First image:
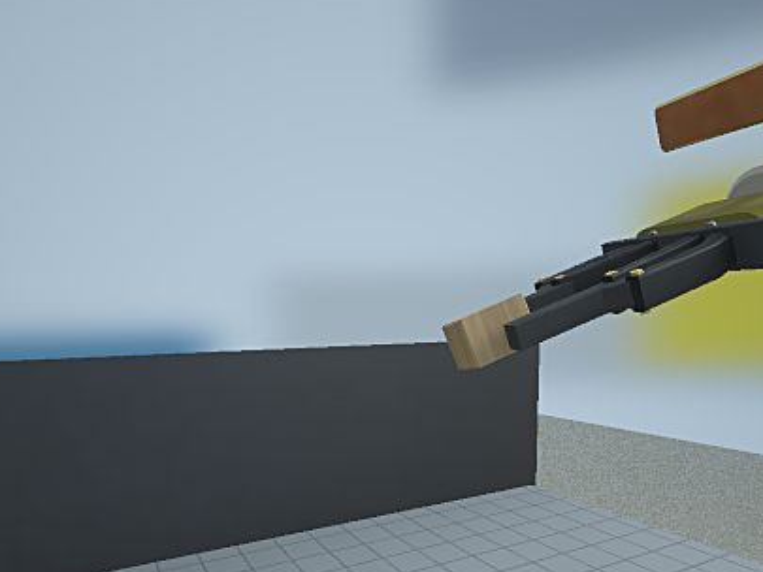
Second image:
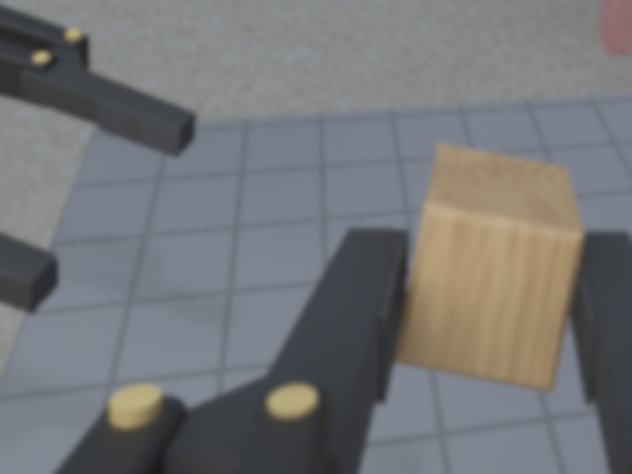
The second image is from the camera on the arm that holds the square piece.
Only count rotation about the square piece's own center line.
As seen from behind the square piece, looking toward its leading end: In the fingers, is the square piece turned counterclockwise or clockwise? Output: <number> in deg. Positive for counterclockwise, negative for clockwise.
-10

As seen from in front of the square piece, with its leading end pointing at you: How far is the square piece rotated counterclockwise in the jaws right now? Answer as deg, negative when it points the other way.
10
